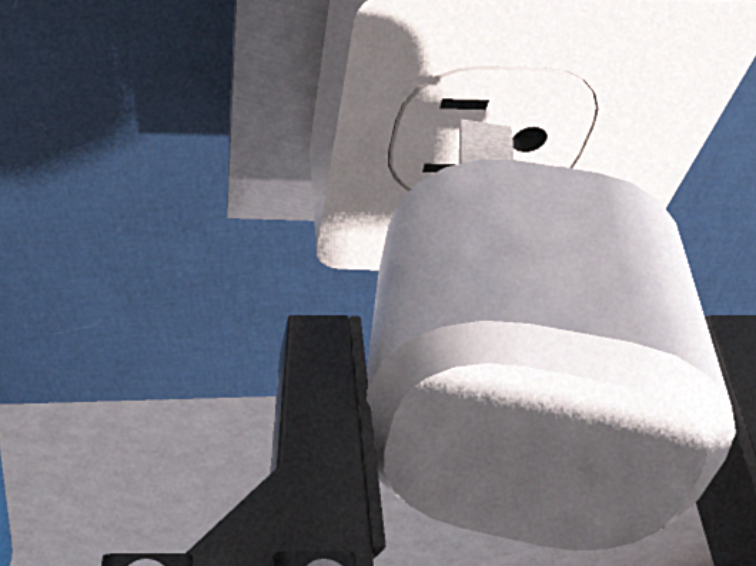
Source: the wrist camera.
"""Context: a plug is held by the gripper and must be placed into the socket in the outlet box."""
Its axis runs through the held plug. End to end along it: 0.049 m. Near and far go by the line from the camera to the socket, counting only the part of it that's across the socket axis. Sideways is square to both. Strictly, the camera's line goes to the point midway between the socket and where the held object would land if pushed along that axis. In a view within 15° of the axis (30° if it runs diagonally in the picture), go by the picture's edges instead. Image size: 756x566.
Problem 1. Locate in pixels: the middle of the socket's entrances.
x=489, y=138
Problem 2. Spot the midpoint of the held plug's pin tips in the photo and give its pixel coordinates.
x=512, y=172
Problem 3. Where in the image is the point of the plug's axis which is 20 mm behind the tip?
x=519, y=266
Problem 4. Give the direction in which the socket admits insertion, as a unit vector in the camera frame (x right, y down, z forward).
[0.04, -0.74, 0.67]
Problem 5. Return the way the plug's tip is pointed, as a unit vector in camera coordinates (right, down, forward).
[0.24, -0.60, 0.76]
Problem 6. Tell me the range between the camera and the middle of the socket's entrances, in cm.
13.6 cm
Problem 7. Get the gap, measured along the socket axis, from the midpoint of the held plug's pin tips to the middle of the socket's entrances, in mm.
12.0
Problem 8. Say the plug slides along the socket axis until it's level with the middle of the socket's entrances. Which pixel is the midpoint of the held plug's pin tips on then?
x=495, y=114
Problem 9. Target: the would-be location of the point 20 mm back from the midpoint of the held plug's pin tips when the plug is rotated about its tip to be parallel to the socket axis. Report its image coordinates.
x=547, y=288
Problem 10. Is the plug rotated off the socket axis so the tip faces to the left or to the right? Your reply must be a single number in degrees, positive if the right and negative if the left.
7
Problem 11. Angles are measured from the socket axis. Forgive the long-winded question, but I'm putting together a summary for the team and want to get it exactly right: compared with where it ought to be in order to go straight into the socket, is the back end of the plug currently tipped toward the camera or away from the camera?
Toward
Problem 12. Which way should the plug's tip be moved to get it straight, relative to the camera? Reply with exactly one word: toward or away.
toward
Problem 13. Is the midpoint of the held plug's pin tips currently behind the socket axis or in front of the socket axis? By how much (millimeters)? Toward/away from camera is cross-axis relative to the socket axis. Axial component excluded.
4.4 mm in front
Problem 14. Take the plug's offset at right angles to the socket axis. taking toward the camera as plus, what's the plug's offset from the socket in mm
+4.4 mm
